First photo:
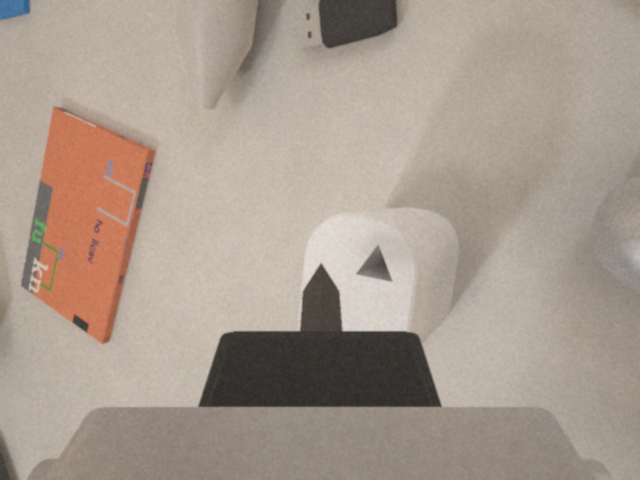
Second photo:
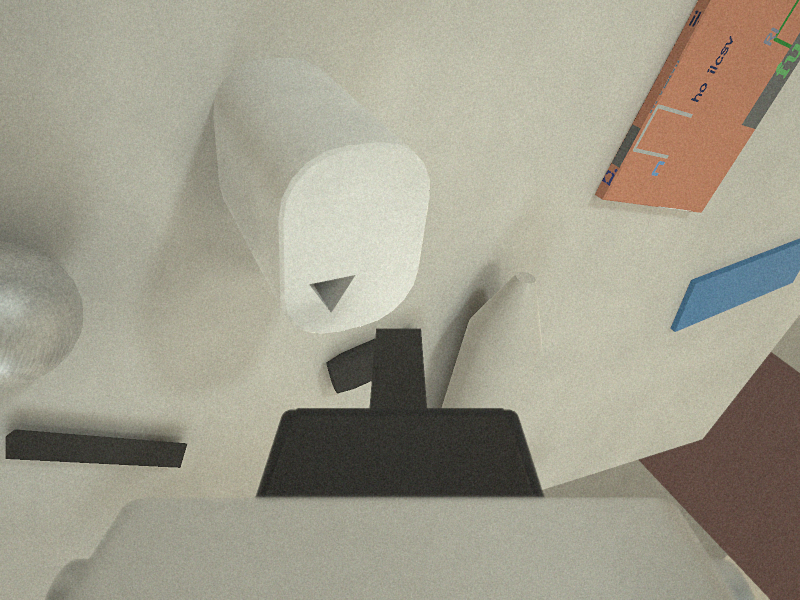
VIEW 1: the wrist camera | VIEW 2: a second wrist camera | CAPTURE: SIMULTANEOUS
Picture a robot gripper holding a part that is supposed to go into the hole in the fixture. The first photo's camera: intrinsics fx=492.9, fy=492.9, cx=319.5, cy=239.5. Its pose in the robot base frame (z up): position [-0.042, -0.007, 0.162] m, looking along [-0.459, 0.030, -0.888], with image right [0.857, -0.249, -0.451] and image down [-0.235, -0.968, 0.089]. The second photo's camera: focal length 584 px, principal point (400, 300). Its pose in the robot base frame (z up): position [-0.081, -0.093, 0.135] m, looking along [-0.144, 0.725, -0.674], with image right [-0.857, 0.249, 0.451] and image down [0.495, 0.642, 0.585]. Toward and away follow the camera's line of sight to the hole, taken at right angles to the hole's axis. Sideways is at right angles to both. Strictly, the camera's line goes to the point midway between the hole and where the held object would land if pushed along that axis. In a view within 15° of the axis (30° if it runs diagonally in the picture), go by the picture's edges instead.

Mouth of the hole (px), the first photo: (375, 266)
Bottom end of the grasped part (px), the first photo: (321, 281)
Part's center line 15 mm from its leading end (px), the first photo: (321, 319)
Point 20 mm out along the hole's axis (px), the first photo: (341, 280)
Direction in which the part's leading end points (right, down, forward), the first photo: [0.00, -0.40, 0.92]
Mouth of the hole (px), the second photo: (332, 291)
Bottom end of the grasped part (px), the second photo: (398, 340)
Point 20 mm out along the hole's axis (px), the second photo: (374, 355)
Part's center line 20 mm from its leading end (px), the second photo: (398, 401)
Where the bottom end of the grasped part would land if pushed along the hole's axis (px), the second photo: (355, 280)
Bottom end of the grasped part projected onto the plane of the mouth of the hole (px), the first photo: (355, 269)
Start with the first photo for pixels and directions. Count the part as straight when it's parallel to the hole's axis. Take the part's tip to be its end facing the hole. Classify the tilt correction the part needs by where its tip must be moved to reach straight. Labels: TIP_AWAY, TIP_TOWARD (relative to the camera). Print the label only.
TIP_TOWARD
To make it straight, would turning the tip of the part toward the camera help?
Yes
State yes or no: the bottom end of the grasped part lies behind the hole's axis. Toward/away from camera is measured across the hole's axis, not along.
Yes
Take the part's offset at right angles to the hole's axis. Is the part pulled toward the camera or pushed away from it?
pushed
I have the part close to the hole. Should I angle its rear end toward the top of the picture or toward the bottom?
Top
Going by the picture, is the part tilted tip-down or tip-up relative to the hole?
tip-up
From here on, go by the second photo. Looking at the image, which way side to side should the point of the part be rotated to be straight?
Left
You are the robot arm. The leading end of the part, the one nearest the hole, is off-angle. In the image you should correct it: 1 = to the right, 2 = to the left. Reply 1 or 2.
2
